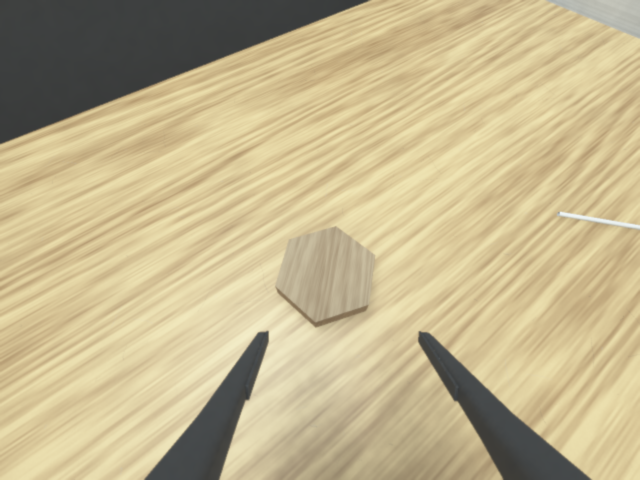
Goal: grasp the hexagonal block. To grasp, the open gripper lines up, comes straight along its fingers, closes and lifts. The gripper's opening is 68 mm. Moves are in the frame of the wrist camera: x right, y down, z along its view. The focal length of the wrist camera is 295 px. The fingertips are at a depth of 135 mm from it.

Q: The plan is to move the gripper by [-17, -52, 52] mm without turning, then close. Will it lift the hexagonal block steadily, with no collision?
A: No.

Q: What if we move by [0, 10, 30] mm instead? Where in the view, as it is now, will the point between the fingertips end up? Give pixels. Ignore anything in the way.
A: [339, 336]

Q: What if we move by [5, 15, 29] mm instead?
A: [347, 345]

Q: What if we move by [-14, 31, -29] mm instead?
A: [312, 449]

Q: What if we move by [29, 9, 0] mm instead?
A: [408, 354]

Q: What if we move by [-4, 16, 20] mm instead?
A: [332, 354]

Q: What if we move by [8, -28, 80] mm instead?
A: [346, 261]

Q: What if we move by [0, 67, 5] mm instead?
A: [342, 474]

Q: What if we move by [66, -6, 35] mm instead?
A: [453, 306]
